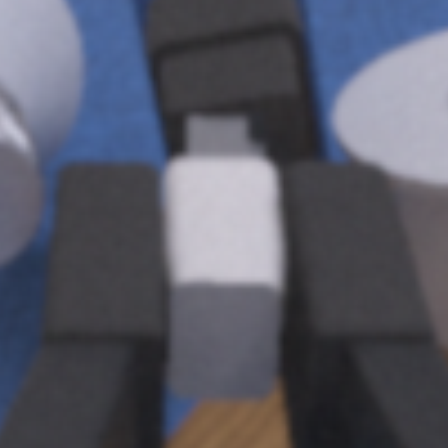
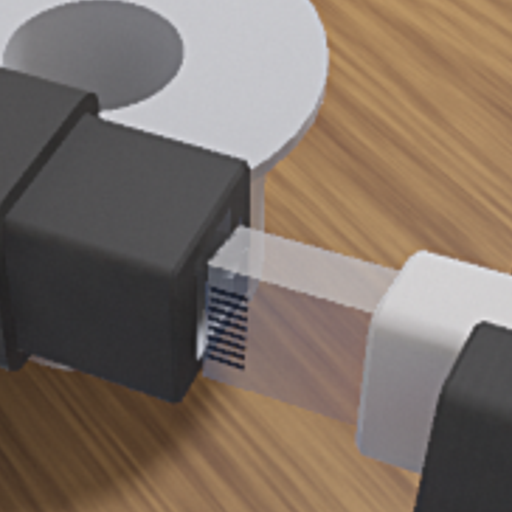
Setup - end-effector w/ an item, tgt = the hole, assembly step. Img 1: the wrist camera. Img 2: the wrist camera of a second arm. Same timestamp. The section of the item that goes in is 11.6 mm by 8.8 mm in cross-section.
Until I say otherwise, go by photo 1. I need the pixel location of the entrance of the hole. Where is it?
(241,162)
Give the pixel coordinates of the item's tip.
(215,162)
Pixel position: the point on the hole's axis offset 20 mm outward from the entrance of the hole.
(251,246)
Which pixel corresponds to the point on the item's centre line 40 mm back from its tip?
(223,342)
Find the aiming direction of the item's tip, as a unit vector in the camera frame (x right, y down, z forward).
[0.03, -0.48, 0.87]
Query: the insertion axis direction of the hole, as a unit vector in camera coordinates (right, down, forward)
[0.01, -0.51, 0.86]
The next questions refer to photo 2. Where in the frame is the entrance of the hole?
(214,284)
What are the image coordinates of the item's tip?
(219,300)
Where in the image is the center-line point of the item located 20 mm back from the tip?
(443,369)
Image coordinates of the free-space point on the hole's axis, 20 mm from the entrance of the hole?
(433,353)
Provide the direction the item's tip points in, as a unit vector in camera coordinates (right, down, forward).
[-0.89, -0.27, 0.37]
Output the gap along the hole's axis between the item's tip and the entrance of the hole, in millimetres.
1.8 mm
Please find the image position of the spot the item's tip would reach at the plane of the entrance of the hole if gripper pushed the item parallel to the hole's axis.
(200,294)
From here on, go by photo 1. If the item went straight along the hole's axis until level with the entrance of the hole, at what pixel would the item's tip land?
(215,155)
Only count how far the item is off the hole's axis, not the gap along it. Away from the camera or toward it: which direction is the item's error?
Toward the camera.
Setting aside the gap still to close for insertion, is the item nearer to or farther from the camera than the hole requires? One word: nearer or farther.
nearer
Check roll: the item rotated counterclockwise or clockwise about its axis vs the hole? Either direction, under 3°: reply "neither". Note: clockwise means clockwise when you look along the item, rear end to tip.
clockwise
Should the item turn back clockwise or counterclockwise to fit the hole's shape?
counterclockwise
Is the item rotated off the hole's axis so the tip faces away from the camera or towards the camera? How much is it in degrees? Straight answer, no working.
away, 2°
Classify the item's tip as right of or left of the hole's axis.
left
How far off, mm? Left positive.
3.0 mm
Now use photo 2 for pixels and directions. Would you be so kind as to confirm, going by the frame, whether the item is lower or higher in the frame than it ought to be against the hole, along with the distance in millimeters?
Lower, 1.2 mm
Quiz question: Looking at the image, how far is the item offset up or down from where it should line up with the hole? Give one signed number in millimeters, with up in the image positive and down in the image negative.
-1.2 mm
